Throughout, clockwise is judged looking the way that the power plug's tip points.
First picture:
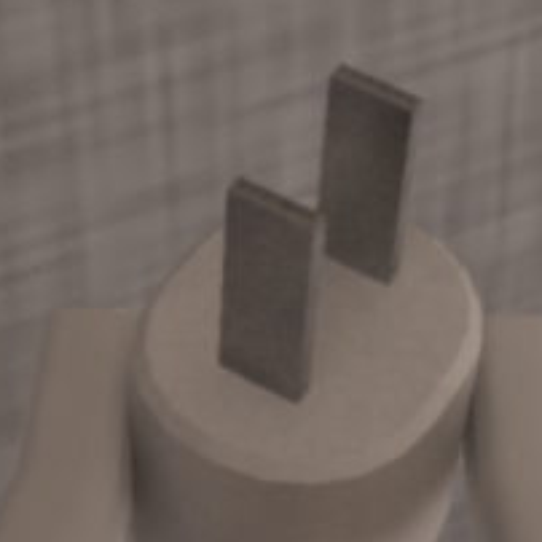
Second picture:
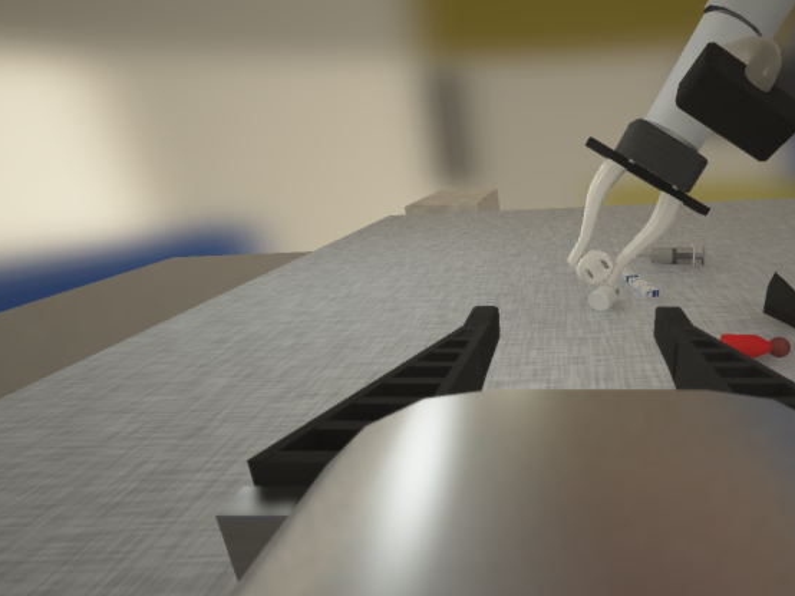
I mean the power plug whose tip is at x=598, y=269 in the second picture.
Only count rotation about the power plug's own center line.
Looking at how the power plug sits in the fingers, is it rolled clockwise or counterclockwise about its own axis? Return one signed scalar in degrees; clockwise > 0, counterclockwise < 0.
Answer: -29.9
